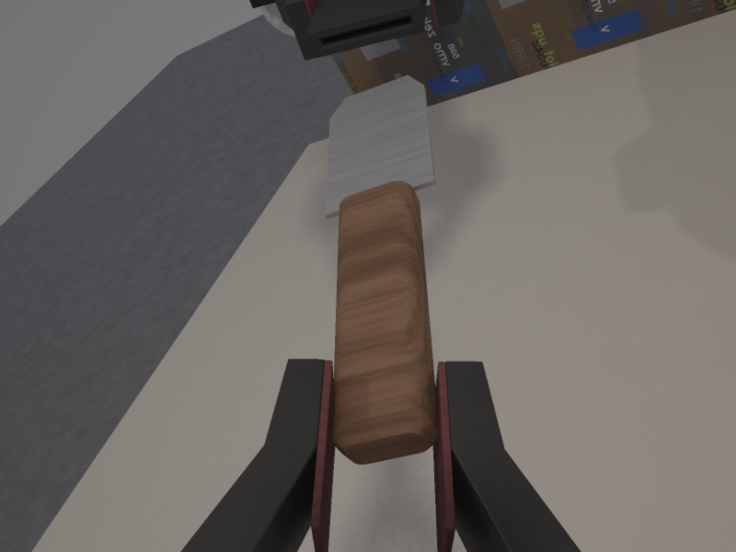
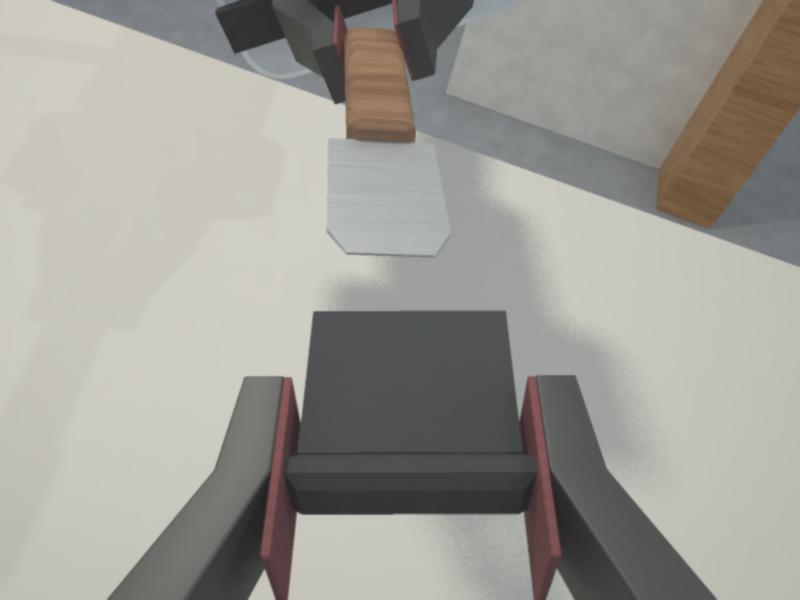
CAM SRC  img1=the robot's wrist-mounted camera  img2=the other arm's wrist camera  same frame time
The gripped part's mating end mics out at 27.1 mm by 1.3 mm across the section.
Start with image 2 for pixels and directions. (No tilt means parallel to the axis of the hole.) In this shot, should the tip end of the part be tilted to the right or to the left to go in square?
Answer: It should be tilted to the left.
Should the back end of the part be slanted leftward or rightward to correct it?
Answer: It should be slanted rightward.
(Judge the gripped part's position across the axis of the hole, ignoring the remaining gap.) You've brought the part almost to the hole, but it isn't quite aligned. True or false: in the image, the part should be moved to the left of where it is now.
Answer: False
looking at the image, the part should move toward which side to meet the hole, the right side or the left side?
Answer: the right side
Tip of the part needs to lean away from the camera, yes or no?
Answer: Yes
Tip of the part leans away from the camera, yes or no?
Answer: No
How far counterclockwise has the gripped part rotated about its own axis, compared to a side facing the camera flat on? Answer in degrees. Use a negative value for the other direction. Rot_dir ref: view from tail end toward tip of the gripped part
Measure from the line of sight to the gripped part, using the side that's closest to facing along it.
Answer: 9
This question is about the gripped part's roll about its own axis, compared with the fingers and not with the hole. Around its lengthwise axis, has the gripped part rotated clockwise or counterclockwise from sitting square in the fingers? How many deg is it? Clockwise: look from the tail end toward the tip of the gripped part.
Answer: 22 degrees counterclockwise
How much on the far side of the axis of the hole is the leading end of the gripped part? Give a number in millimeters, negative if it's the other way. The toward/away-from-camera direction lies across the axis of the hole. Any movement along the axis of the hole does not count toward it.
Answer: 6
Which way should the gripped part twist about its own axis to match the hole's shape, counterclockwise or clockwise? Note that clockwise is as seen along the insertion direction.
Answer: Clockwise
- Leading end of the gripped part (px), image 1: (376, 87)
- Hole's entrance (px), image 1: (365, 32)
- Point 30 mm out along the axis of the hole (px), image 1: (354, 79)
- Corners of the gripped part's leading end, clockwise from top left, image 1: (345, 98), (407, 75), (407, 77), (346, 99)
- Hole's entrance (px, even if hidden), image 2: (409, 324)
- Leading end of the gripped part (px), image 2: (391, 255)
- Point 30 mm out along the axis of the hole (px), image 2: (408, 215)
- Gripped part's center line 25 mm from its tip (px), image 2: (385, 189)
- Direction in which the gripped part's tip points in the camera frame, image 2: [0.07, 0.66, -0.75]
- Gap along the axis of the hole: 25 mm
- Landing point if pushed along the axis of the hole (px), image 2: (389, 346)
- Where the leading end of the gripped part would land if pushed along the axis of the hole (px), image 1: (383, 49)
